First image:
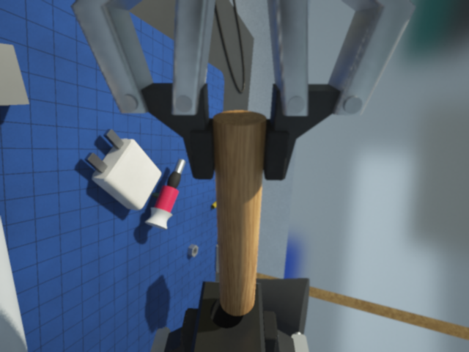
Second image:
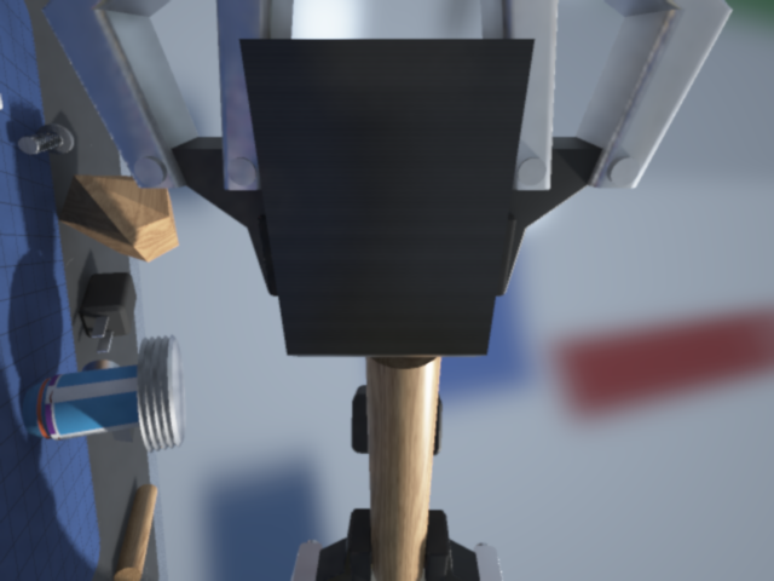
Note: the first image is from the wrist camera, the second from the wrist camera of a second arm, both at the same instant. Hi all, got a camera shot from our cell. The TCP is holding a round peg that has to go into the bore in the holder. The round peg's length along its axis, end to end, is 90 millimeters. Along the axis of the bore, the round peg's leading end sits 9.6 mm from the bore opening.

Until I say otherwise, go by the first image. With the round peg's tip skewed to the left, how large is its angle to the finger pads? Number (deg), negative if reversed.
0

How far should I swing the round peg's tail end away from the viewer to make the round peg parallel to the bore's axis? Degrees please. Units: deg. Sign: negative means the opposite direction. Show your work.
If it were straight, the round peg would be seen about 35° from end-on
It's seen about 35° from end-on
Its tail end leans 35 - 35 = 0°
Answer: 0

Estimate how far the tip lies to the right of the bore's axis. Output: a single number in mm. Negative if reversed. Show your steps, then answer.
Tip at (237, 299), bore at (227, 311)
Gap along the axis ≈ 9.6 mm
Pushed straight in, it lands at (237, 311)
Its miss has a component of 10.0 px to the right
Scale that way ≈ 1.98 px/mm
Offset = 10.0 / 1.98 = 5.1 mm
Answer: 5.1
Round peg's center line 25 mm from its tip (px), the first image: (237, 263)
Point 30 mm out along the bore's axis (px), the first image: (226, 270)
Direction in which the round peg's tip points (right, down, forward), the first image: [0.00, 0.87, 0.49]
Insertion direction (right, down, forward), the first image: [0.00, 0.87, 0.49]
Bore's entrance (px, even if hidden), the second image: (379, 306)
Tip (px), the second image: (403, 343)
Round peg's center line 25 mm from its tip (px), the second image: (401, 424)
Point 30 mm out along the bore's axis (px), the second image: (381, 410)
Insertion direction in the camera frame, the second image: [0.00, -0.87, -0.49]
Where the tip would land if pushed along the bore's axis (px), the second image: (404, 306)

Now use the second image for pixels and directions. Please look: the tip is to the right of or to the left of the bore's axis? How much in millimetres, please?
Right, 5.0 mm

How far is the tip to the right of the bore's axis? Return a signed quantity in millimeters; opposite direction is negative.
5.0
